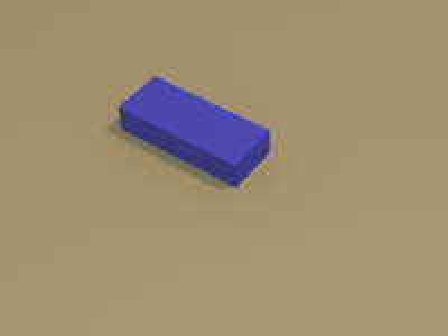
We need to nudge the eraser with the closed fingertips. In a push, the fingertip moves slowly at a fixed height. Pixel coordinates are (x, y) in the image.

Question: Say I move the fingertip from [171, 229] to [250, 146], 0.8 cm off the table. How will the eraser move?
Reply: It slides, and turns counterclockwise by about 25° (seen from above).
